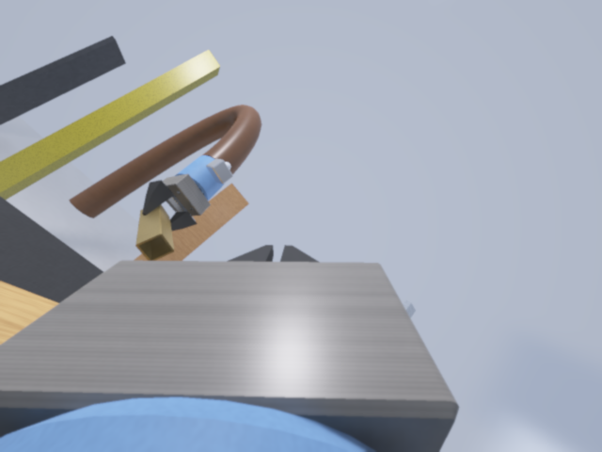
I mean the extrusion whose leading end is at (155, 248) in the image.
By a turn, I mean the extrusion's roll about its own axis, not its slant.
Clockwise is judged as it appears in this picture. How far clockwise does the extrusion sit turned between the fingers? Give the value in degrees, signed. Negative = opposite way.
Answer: 8

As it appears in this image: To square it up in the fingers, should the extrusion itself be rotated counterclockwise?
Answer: Yes

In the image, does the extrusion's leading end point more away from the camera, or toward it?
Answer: Toward
